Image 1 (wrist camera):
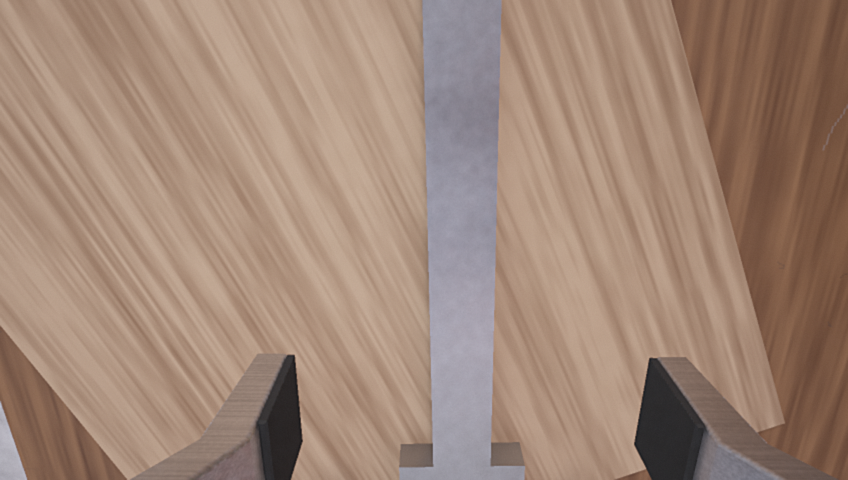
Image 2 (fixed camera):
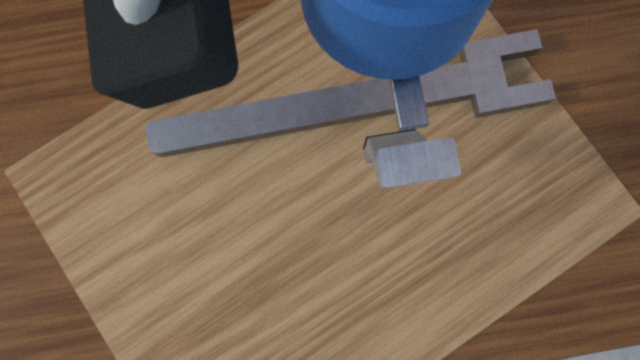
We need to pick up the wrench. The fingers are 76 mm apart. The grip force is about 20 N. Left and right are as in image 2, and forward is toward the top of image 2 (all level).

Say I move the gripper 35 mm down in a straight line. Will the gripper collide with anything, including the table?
No.
